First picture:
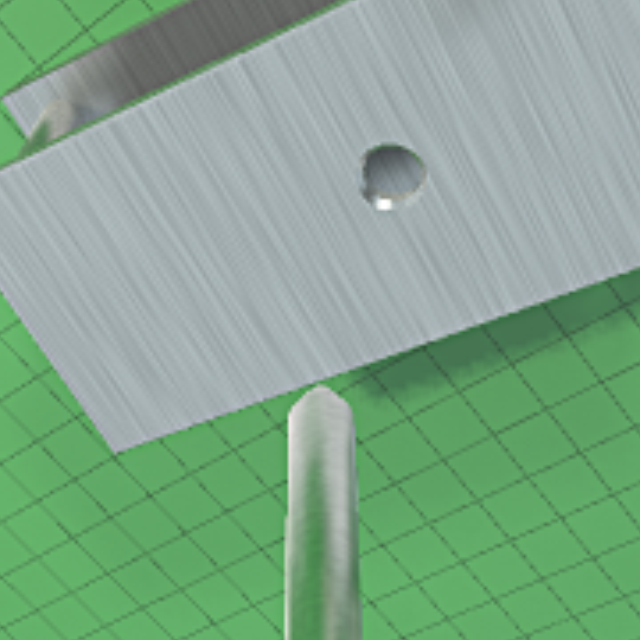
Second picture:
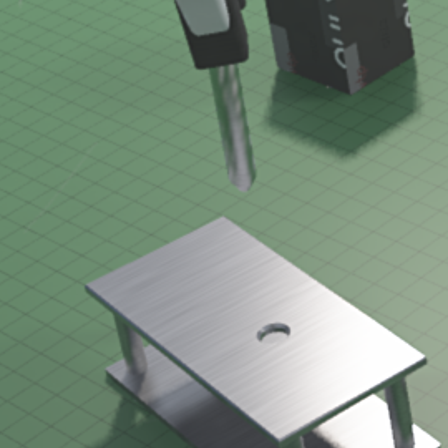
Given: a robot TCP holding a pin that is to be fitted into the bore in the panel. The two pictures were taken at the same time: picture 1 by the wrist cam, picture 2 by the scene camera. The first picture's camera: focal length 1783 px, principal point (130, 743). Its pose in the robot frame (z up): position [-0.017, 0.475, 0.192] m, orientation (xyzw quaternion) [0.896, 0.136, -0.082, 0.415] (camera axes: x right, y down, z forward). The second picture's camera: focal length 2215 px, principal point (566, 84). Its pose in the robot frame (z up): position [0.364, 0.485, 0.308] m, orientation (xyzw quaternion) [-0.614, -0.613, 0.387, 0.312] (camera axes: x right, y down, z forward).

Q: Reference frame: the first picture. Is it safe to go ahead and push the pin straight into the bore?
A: No. Tilt the pin's rear end 11° left and 4° away from the camera, pivoting on its tip. Then slide it straight in.
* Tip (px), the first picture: (320, 397)
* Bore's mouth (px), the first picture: (390, 177)
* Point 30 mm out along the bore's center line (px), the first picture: (336, 347)
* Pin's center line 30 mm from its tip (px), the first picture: (324, 627)
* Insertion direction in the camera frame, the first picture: [0.26, -0.72, 0.64]
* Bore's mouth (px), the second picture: (273, 333)
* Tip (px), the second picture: (244, 187)
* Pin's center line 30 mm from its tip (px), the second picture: (225, 79)
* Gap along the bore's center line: 37.7 mm
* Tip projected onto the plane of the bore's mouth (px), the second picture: (273, 333)
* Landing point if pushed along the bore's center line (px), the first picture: (391, 177)
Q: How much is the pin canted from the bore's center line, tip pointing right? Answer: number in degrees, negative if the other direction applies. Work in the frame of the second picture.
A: -1
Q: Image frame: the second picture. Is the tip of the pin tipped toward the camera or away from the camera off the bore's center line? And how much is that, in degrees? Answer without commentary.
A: Away, 12°
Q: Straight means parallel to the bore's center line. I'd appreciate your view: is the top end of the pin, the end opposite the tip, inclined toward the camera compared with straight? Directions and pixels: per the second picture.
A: Yes
